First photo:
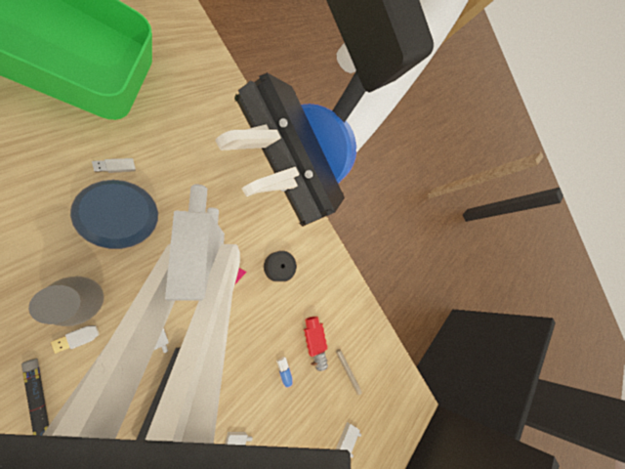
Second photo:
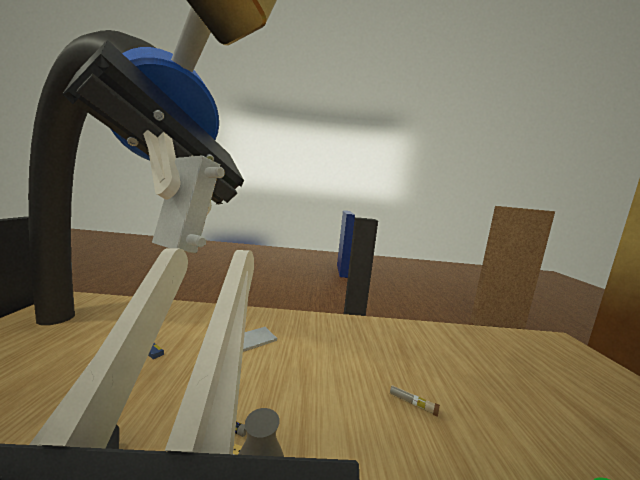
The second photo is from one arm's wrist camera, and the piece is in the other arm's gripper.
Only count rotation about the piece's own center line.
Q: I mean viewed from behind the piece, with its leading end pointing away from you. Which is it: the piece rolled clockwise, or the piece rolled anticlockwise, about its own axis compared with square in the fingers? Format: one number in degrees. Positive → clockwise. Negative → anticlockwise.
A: 15
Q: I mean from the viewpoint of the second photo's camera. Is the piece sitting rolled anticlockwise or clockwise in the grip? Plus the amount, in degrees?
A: 15° anticlockwise
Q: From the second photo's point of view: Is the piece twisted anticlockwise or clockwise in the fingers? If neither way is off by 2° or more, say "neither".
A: anticlockwise
